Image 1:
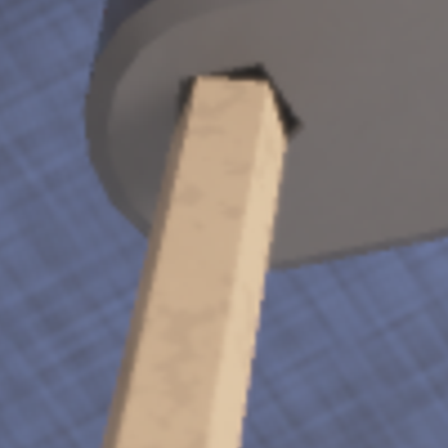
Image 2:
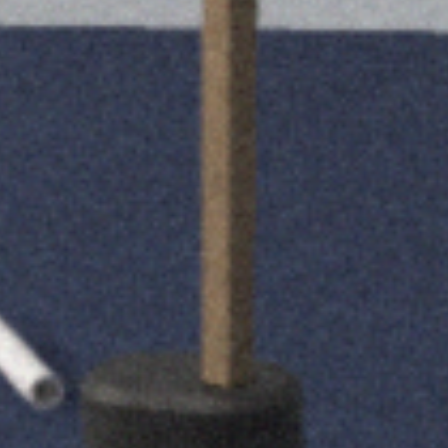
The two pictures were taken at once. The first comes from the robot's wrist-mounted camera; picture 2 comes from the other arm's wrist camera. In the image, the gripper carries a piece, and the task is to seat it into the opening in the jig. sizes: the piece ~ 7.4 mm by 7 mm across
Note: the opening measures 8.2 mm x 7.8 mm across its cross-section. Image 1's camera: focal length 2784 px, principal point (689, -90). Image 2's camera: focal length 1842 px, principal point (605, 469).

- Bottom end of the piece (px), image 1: (230, 121)
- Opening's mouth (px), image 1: (233, 120)
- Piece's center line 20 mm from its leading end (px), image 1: (200, 279)
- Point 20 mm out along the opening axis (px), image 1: (217, 273)
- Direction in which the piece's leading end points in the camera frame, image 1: [-0.06, -0.40, 0.91]
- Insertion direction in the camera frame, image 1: [-0.10, -0.39, 0.91]
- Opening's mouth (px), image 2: (227, 380)
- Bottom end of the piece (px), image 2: (228, 378)
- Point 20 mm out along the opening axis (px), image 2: (221, 248)
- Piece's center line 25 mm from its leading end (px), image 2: (228, 212)
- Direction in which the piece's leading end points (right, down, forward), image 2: [-0.08, 0.93, 0.36]
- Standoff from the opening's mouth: 0.3 mm
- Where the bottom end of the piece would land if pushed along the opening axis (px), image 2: (228, 380)
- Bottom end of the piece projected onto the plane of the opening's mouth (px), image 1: (230, 119)
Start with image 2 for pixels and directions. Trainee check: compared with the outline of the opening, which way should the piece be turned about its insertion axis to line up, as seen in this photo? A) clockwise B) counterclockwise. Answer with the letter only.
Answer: B
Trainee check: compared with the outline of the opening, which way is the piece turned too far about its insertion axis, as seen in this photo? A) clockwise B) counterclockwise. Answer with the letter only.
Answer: A
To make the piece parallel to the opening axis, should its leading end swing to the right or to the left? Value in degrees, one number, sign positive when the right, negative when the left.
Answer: 2.4
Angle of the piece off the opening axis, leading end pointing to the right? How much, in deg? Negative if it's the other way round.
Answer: -2.4
